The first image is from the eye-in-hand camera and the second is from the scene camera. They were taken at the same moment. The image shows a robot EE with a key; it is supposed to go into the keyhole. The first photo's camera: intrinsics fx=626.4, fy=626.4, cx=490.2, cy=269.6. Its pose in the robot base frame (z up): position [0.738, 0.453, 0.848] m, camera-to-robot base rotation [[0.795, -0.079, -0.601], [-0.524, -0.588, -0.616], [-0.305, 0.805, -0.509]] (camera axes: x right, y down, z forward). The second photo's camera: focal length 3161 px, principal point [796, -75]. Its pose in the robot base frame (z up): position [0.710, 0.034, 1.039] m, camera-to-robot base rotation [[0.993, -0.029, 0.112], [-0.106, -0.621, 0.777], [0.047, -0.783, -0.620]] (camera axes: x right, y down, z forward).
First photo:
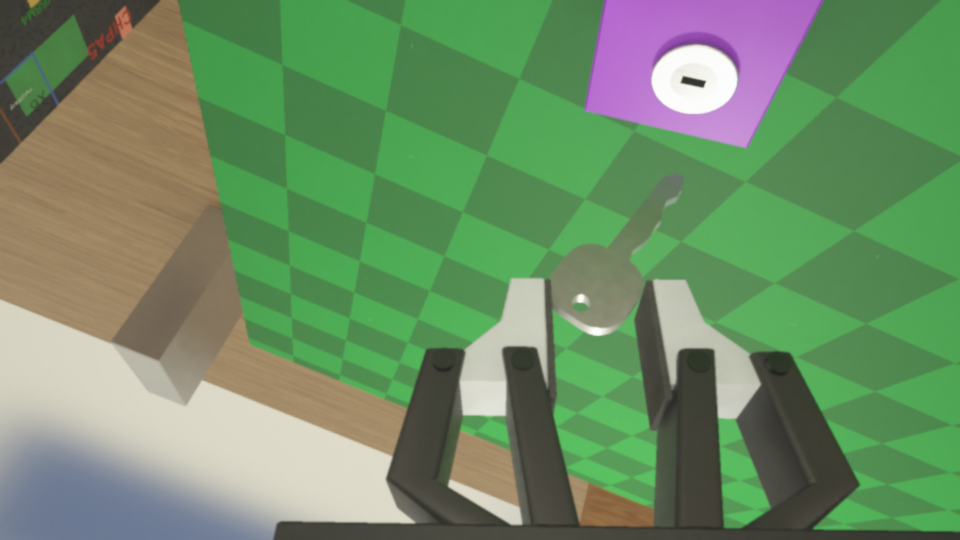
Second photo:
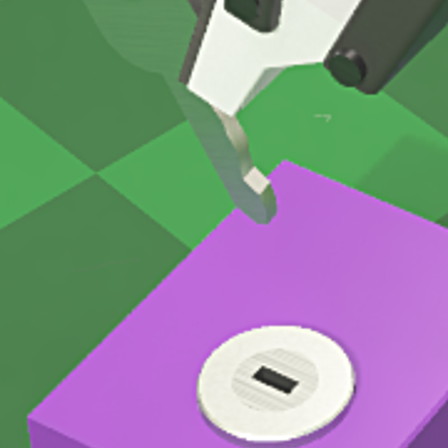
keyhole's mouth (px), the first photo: [693, 81]
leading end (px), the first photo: [679, 178]
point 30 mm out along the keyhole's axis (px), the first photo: [676, 162]
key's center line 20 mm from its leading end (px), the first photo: [634, 236]
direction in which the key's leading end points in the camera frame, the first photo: [0.62, -0.72, 0.33]
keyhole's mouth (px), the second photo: [275, 380]
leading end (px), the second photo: [267, 217]
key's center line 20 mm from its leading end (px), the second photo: [206, 106]
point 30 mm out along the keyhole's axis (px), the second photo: [263, 227]
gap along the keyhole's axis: 33.7 mm
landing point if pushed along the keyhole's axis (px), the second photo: [281, 390]
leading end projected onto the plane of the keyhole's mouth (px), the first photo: [698, 86]
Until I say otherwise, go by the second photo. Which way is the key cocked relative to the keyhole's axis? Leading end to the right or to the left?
right
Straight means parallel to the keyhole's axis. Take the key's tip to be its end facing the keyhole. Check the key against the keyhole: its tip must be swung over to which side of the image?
Left
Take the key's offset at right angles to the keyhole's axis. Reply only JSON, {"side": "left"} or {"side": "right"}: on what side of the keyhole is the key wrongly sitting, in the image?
{"side": "right"}
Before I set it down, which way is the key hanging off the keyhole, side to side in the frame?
Right
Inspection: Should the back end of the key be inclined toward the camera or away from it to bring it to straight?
The back end should be inclined 8° toward the camera.
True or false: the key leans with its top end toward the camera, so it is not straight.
False
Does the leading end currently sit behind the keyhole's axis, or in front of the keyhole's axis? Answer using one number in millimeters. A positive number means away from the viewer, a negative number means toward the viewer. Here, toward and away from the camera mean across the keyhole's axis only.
-2.0
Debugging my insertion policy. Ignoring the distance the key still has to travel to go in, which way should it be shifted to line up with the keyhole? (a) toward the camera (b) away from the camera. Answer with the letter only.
b
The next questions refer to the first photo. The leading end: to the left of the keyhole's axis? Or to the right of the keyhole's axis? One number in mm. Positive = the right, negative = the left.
1.6
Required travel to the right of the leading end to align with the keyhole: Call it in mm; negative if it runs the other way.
-1.6
